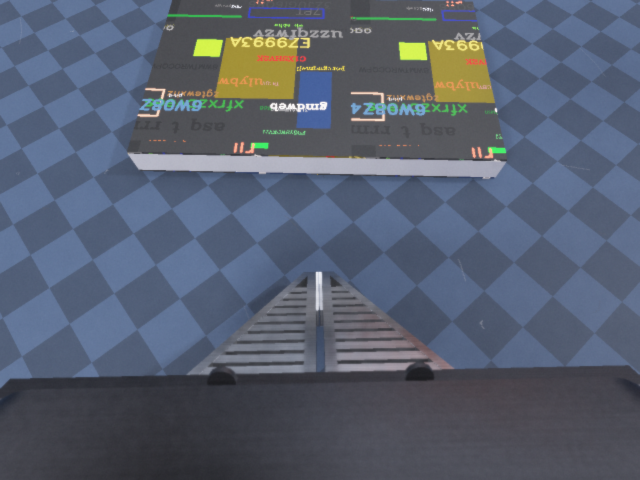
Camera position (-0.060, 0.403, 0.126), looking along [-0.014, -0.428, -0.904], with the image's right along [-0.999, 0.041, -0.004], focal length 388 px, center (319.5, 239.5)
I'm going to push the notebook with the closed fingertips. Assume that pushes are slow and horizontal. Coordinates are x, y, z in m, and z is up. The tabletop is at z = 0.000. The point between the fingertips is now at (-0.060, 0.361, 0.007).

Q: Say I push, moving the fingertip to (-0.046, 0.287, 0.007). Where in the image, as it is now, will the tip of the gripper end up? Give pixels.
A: (275, 107)

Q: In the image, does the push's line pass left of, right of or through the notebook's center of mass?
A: Left of it

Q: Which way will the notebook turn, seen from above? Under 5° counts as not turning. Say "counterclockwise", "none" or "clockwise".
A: clockwise
